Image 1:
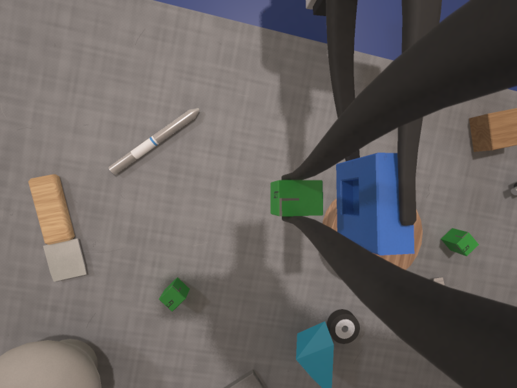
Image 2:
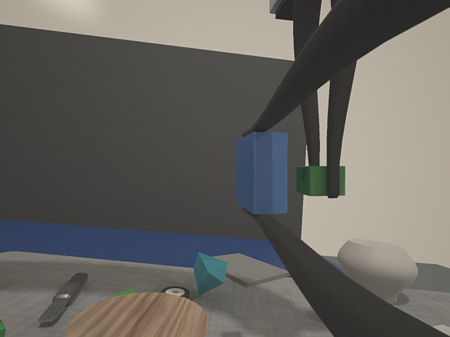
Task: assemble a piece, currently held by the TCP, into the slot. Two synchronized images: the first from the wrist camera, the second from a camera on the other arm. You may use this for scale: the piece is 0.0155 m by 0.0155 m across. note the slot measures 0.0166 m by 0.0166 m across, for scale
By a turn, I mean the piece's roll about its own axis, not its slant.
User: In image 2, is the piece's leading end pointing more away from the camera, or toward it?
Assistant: Toward
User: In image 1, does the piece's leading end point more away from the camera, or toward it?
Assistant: Away
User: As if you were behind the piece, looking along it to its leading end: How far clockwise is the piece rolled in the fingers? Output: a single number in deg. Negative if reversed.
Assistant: 0
